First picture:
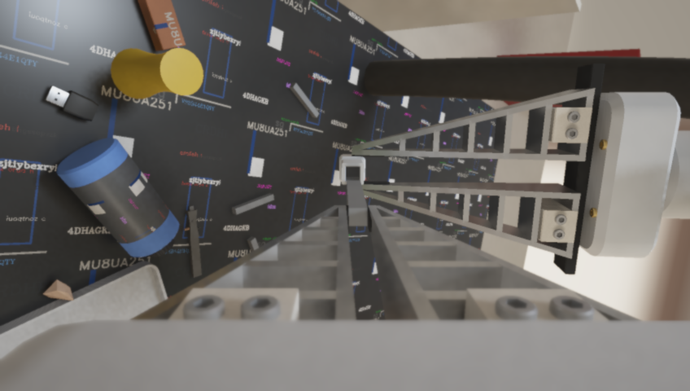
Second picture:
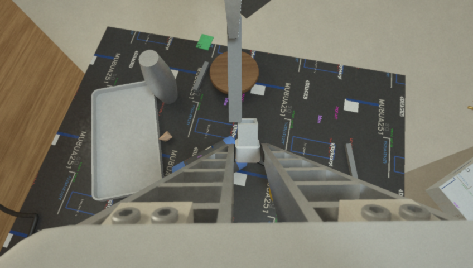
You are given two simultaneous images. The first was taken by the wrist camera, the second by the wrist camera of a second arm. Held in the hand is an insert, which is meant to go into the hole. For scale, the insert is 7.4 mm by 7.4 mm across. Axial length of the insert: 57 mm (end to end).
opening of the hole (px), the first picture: [352, 173]
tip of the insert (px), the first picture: [353, 187]
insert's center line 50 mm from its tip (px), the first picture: [357, 212]
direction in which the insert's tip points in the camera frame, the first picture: [-0.01, -0.23, 0.97]
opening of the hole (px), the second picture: [247, 121]
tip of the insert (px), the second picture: [235, 120]
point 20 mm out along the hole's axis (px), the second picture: [247, 87]
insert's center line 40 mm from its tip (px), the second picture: [234, 49]
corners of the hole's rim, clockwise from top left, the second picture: [240, 119], [253, 119], [254, 123], [241, 123]
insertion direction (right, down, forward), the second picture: [0.01, 0.94, 0.34]
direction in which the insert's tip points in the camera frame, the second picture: [0.01, 0.94, 0.34]
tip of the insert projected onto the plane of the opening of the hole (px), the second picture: [235, 121]
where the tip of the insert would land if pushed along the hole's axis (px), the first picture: [353, 186]
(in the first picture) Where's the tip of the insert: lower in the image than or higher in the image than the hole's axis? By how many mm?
lower, 7.1 mm
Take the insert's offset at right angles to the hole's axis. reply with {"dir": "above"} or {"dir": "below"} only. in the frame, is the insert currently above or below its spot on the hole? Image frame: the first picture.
{"dir": "below"}
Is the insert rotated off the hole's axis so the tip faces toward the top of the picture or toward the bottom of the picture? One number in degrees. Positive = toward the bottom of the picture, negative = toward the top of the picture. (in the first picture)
0
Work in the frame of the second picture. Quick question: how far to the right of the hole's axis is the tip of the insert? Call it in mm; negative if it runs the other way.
-7.1
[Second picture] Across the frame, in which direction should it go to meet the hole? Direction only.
right
